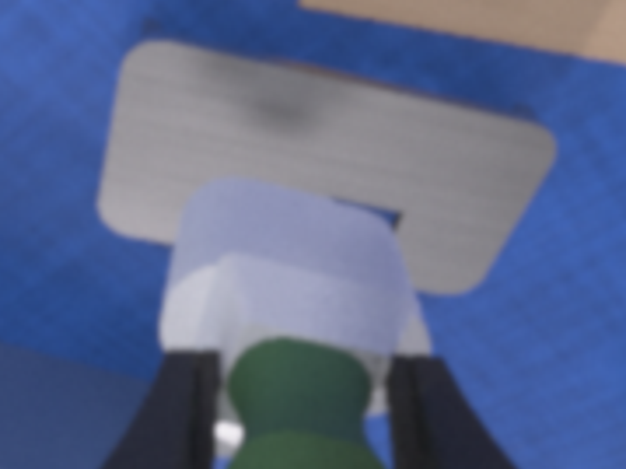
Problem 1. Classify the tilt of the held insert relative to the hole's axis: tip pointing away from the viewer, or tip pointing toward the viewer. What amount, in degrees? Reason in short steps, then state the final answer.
Tip at (285, 208)
50 mm back along its center line: (299, 390)
If it were straight, that would be at (299, 463)
The difference has a component of 63.3 px toward the viewer
At about 5.27 px/mm, that's 63.3 / 5.27 = 12.0 mm
Its back end leans asin(12.0 / 50) = 14° that way, so its tip points away from the viewer
So: 14° away
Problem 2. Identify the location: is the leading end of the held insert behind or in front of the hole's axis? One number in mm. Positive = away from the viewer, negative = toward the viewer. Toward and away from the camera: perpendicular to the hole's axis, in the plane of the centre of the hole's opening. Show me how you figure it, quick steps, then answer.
Tip at (285, 208), hole at (359, 222)
Gap along the axis ≈ 14.2 mm
Pushed straight in, it lands at (282, 158)
Its miss has a component of 72.4 px toward the viewer
Scale that way ≈ 4.4 px/mm
Offset = 72.4 / 4.4 = 16.5 mm
So: -16.5
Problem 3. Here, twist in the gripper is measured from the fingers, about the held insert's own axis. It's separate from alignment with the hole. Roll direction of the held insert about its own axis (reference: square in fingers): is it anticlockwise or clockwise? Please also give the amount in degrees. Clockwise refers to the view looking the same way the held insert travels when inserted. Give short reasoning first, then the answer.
Across its tip, its midline runs from (247, 198) to (323, 218)
Square in the fingers, that would run from (245, 208) to (324, 209)
So it's rolled about 15° clockwise
So: 15° clockwise
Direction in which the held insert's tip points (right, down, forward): [0.02, -0.49, 0.87]
